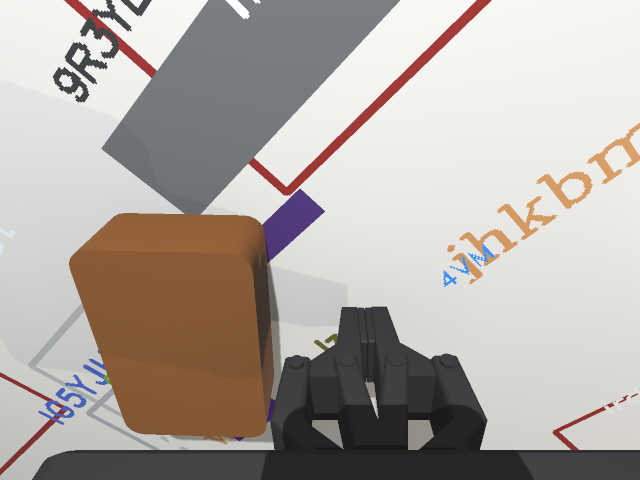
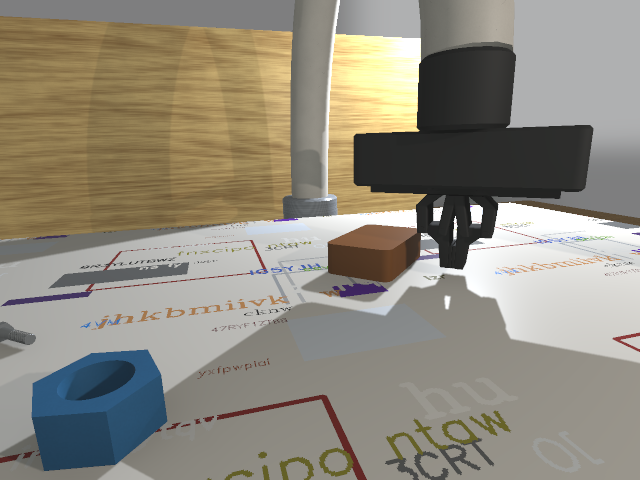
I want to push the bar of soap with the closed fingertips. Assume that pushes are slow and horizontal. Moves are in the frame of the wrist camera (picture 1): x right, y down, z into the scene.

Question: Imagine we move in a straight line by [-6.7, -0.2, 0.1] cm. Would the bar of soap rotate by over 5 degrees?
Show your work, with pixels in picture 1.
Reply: The push goes from [363, 327] to [187, 322].
In picture 1, it goes mostly left.
The center of mass is at [191, 332]. Projected to the push's height, it's at [195, 323].
The push's line passes through the center of mass.
Pushing left, through the center of mass, slides it with almost no turn.
Answer: No
